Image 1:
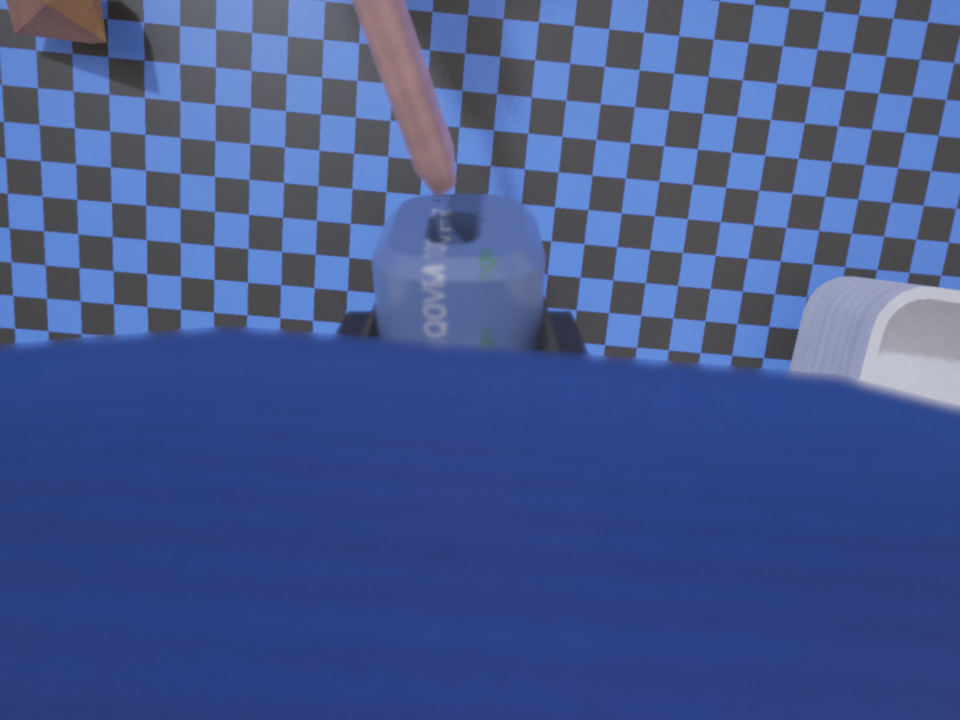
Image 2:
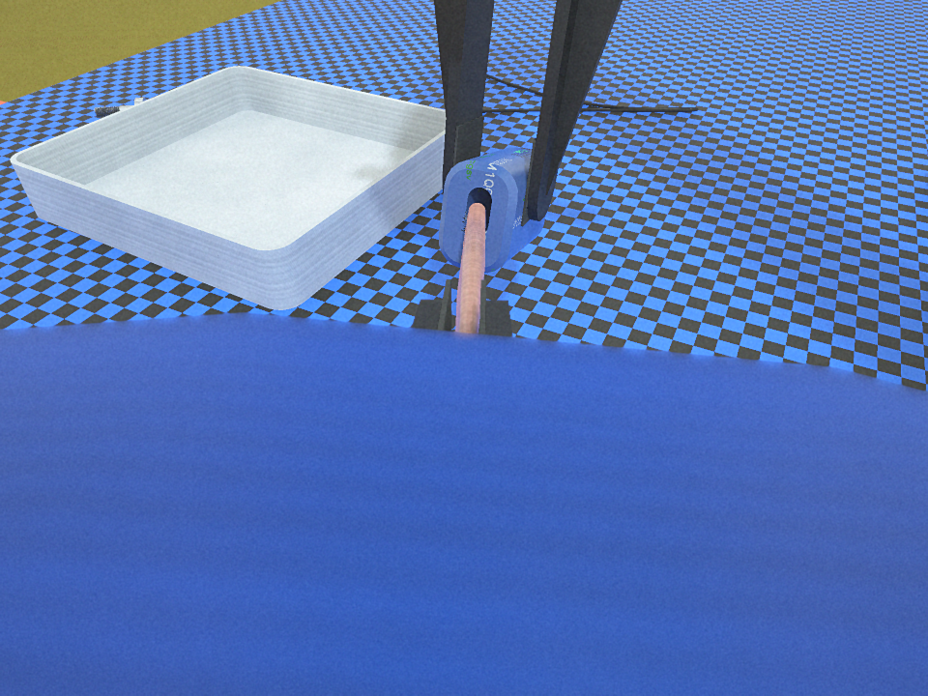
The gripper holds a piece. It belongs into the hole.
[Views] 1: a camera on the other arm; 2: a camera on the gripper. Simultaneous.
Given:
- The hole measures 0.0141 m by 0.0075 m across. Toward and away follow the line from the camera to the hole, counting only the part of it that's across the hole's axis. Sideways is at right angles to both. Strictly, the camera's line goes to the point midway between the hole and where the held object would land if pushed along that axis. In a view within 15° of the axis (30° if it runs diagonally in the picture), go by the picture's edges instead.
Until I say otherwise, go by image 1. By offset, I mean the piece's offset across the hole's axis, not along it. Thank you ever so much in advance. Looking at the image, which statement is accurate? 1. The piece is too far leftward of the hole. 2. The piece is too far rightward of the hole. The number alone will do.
1
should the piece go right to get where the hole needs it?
yes
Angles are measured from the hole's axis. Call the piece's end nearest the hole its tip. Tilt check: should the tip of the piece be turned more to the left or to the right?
left
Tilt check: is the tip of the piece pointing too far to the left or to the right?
right
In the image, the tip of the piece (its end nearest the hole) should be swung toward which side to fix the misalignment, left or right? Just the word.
left
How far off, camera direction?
1.3 mm too far from the camera.
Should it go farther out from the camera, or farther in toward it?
Farther in toward the camera, 1.3 mm.
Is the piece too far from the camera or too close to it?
Too far from the camera, by 1.3 mm.
